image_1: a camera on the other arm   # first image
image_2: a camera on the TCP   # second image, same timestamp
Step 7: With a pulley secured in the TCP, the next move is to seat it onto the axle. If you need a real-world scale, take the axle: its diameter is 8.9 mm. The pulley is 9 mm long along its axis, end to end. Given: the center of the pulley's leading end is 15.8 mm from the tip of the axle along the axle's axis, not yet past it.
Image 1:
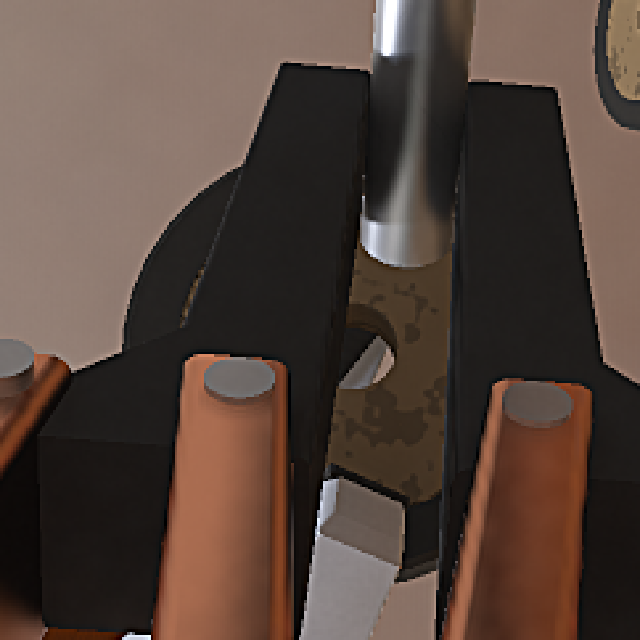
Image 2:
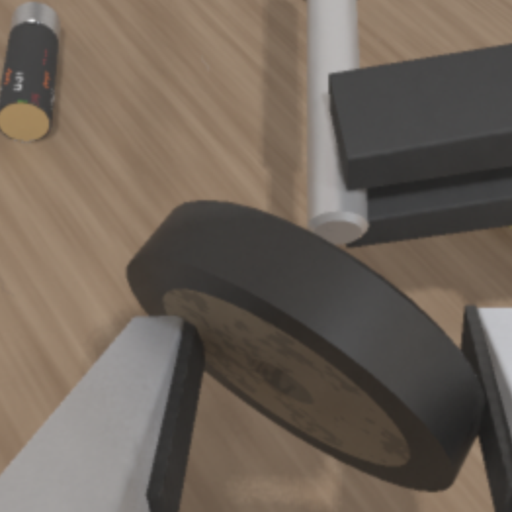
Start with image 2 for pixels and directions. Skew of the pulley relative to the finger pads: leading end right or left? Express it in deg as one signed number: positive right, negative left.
33
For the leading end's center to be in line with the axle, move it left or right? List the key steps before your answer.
Leading end at (321, 322), axle at (337, 232)
Gap along the axis ≈ 15.8 mm
Pushed straight on, it lands at (319, 216)
Its miss has a component of 17.8 px left
Scale that way ≈ 7.02 px/mm
Offset = 17.8 / 7.02 = 2.5 mm
So: right
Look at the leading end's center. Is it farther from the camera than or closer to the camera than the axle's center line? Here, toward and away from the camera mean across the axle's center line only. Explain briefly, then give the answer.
Image 2: leading end at (321, 322), axle at (337, 232)
Image 1: leading end at (352, 345), axle at (405, 245)
Let g be the gap along the axis, d the offset away from image 2's camera, and s the offset to the right in image 2
s ≈ -2.5 mm
In image 2 it looks 11.5 mm out along the axis: 0.87 g + 0.49 d + 0.01 s = 11.5
In image 1 it looks -4.6 mm across the axis (right is positive): 1.0 d = -4.6
Solving: g = 15.8 mm, d = -4.6 mm
So: closer
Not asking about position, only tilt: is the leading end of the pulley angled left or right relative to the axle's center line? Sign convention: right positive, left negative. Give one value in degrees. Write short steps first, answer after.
Leading end at (321, 322)
10 mm back along its center line: (278, 387)
If it were straight, that would be at (322, 398)
The difference has a component of 43.9 px left
At about 8.14 px/mm, that's 43.9 / 8.14 = 5.4 mm
Its back end leans asin(5.4 / 10) = 33° that way, so its leading end points right
So: 33
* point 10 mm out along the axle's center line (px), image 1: (398, 323)
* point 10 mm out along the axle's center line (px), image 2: (339, 295)
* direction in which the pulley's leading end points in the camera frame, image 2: [0.51, -0.73, 0.45]
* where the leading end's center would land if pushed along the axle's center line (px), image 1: (360, 225)
